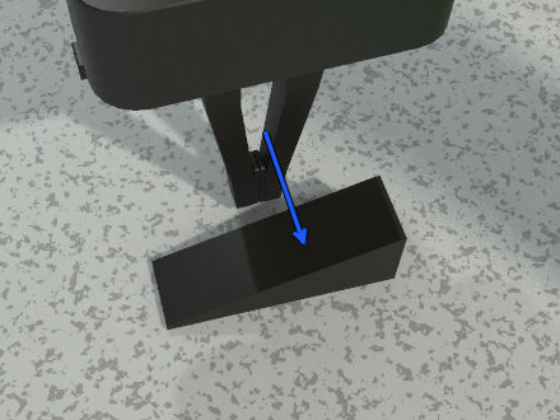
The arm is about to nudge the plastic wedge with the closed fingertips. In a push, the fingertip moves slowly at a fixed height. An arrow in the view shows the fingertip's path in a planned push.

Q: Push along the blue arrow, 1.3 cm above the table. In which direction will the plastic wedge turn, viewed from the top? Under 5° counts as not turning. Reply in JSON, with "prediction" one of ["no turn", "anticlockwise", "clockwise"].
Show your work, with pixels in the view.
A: The push goes from (265, 132) to (303, 241).
In the view, it goes mostly down.
The center of mass is at (304, 251).
The push's line passes through the center of mass.
Pushing down, through the center of mass, slides it with almost no turn.
Answer: {"prediction": "no turn"}
